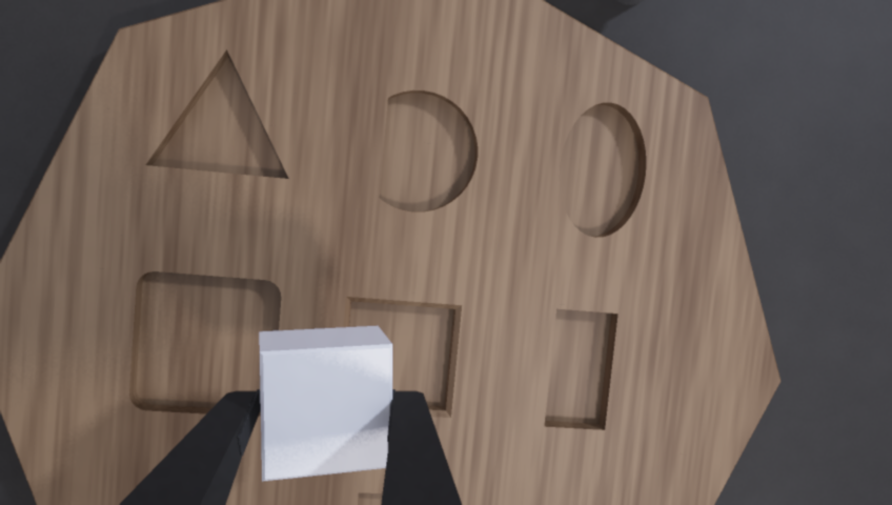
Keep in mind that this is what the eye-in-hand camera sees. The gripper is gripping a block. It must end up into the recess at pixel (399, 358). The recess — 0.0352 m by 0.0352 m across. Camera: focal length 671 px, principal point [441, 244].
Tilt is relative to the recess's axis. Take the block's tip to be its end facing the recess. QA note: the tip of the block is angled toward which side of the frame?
Left

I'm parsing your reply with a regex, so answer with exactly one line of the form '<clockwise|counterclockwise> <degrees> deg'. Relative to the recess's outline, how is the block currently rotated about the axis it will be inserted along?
counterclockwise 5.1 deg

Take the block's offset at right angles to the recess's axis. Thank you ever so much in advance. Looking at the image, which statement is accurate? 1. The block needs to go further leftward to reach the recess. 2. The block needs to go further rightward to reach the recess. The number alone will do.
2

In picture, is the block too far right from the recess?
No

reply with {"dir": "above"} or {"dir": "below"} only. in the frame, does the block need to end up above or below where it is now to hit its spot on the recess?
{"dir": "below"}
